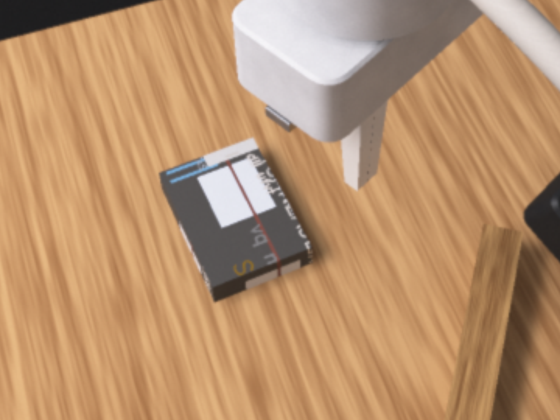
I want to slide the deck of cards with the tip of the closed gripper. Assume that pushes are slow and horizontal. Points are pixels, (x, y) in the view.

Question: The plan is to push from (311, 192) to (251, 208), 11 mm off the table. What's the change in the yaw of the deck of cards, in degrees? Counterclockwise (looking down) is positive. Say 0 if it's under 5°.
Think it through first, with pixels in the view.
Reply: In the view, it goes mostly left.
The center of mass is at (234, 217).
The push's line passes through the center of mass.
Pushing left, through the center of mass, slides it with almost no turn.
Answer: 0
